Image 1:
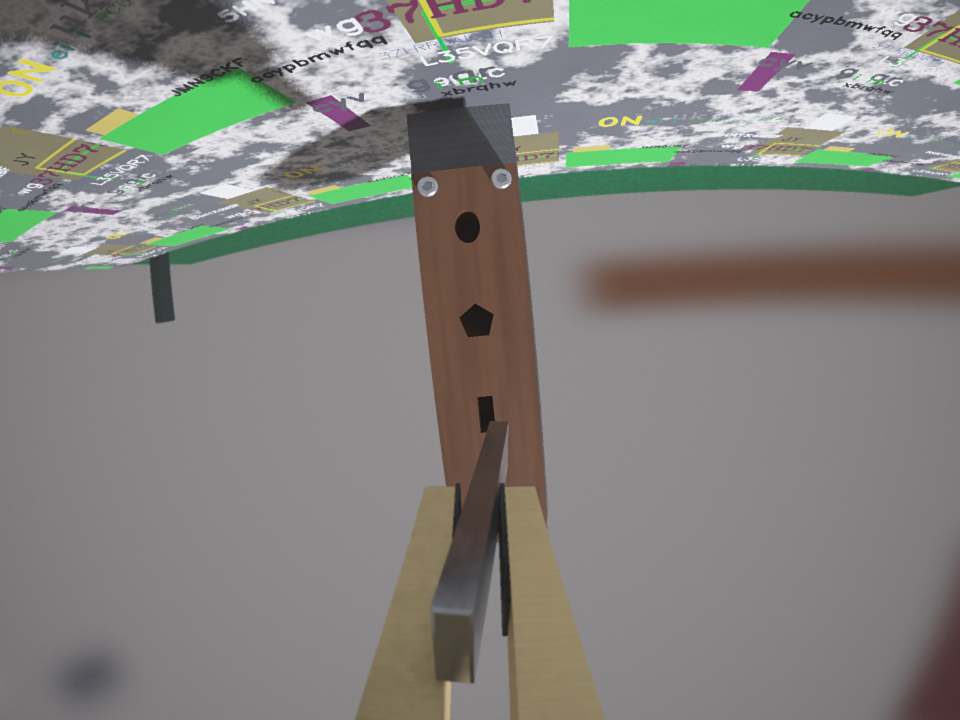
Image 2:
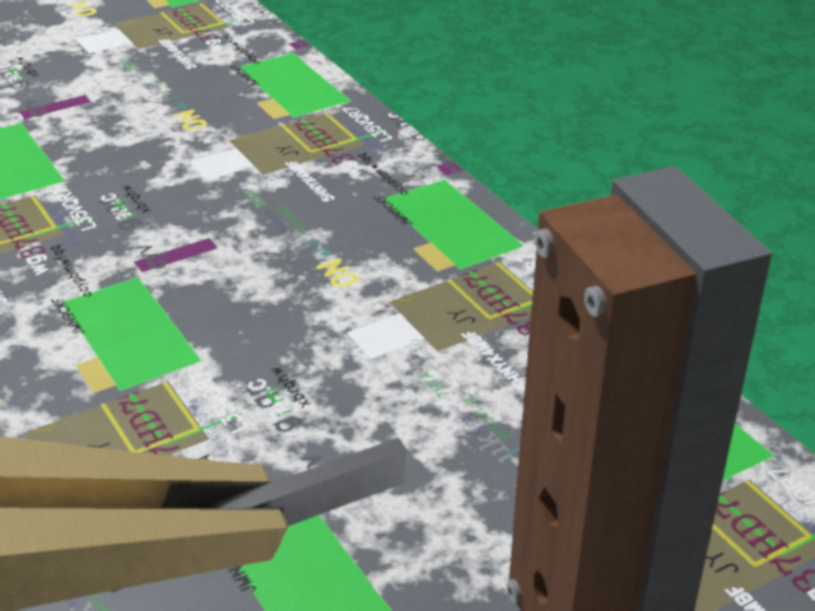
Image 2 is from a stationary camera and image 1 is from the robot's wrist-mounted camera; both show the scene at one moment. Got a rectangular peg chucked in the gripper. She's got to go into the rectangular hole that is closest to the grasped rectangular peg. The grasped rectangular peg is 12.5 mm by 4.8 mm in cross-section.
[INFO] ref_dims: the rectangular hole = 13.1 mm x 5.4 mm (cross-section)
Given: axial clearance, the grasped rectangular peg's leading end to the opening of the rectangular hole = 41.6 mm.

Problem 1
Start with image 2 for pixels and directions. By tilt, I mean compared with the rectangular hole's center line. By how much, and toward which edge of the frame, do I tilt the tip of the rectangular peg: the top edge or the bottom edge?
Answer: 4.0° toward the bottom edge
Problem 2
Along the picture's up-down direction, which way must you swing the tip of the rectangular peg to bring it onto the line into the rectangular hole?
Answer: Downward
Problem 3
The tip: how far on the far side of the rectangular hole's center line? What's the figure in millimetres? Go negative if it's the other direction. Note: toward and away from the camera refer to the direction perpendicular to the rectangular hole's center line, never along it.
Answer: 4.4
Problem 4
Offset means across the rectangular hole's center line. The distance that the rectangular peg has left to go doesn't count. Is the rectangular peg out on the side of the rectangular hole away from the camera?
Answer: Yes
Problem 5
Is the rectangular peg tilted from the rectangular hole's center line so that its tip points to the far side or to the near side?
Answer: far side
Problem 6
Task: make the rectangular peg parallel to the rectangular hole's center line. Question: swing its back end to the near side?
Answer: no
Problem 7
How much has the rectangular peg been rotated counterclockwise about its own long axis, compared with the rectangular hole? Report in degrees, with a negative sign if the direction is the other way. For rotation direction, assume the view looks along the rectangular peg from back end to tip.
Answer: -5.8
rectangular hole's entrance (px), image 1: (486, 414)
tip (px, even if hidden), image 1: (499, 443)
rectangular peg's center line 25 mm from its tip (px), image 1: (491, 480)
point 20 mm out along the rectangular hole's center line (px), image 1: (486, 431)
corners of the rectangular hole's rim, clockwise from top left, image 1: (476, 397), (492, 395), (496, 431), (480, 433)
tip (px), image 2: (402, 459)
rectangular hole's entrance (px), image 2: (558, 418)
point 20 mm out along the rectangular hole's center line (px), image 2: (487, 438)
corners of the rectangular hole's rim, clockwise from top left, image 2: (555, 392), (565, 405), (561, 444), (551, 430)
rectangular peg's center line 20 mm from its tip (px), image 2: (330, 486)
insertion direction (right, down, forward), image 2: [0.92, -0.23, 0.31]
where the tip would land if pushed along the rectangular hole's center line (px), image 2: (551, 417)
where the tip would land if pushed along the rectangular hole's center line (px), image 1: (495, 405)
